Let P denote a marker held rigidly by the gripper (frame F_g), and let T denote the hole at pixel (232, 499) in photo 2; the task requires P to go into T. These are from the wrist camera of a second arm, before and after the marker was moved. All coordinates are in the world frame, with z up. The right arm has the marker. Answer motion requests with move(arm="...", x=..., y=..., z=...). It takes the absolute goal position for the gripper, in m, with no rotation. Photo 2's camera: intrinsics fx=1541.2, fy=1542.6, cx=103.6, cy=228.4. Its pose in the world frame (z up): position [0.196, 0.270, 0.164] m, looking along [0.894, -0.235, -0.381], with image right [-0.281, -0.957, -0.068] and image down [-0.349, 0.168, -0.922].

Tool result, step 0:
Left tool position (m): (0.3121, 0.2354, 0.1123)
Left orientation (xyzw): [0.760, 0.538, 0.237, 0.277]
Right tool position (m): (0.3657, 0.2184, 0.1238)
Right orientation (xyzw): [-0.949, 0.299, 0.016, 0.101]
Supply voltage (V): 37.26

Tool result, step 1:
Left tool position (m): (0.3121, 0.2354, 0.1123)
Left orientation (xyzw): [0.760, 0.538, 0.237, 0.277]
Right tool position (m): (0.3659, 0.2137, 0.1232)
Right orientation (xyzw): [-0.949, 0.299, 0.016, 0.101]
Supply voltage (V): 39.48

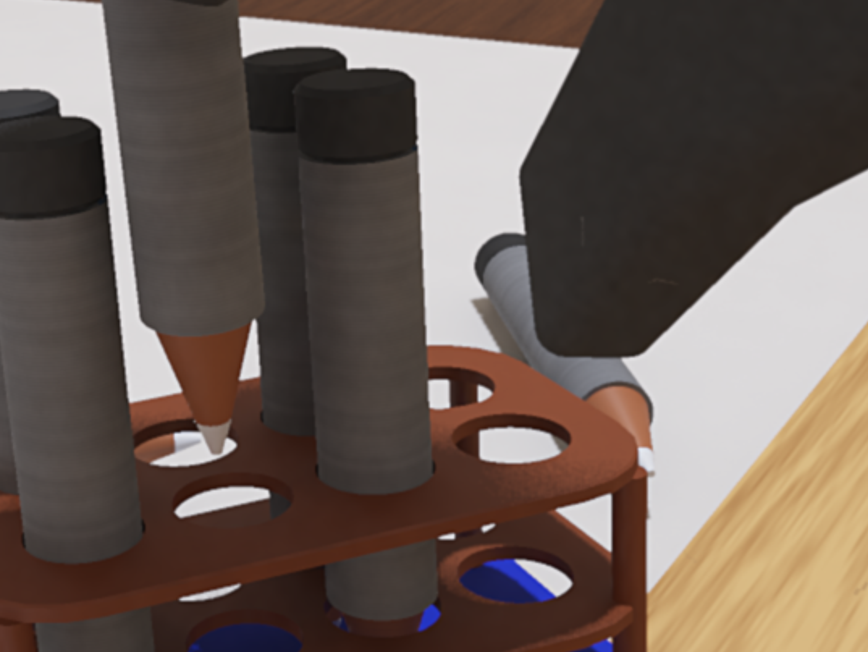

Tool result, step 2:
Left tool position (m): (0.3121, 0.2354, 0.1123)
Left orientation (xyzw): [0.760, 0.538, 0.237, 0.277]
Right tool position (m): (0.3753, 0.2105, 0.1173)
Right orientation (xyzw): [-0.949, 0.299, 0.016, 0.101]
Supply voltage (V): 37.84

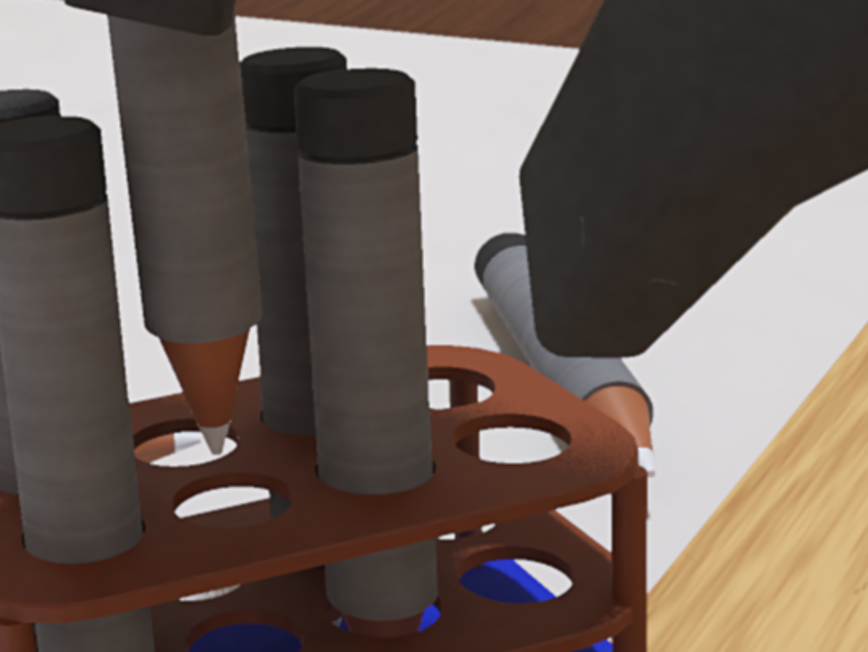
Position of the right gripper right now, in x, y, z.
(0.3753, 0.2105, 0.1173)
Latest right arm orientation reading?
[-0.949, 0.299, 0.016, 0.101]
